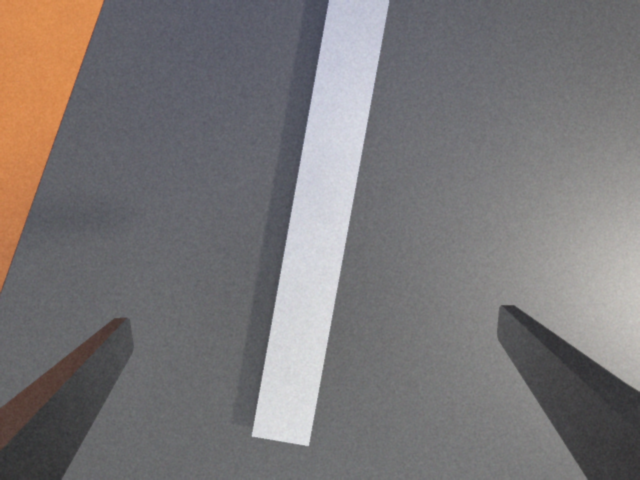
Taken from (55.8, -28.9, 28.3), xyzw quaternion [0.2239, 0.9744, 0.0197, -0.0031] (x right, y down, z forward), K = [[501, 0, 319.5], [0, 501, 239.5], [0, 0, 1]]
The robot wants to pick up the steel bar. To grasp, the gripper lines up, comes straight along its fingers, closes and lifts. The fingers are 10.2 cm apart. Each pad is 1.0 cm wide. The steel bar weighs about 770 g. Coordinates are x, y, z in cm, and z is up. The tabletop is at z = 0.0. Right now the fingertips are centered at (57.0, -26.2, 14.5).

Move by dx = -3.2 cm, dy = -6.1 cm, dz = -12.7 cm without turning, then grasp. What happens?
The fingers miss it, and close on air.

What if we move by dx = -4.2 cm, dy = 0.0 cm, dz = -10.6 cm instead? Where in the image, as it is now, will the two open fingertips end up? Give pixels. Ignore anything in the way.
(286, 247) and (494, 241)

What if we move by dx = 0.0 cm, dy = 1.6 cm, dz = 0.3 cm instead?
(153, 386) and (526, 373)

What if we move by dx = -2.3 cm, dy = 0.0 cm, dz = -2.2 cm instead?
(221, 285) and (536, 275)
